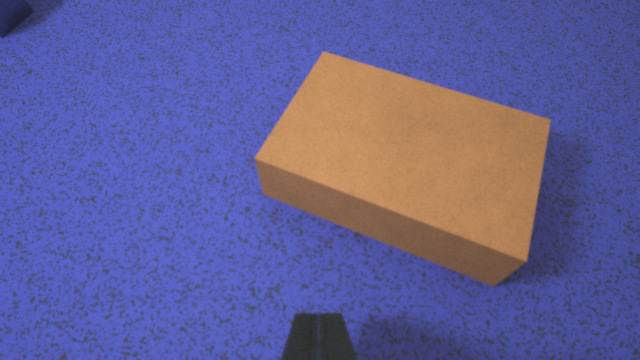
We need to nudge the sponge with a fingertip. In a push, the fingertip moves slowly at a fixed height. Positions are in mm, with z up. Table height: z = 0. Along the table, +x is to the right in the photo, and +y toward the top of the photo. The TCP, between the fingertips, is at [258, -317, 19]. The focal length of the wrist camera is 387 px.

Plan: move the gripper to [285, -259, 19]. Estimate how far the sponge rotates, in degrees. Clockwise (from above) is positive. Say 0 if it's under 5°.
0

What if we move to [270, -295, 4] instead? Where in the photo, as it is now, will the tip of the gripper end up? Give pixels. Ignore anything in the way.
[349, 290]
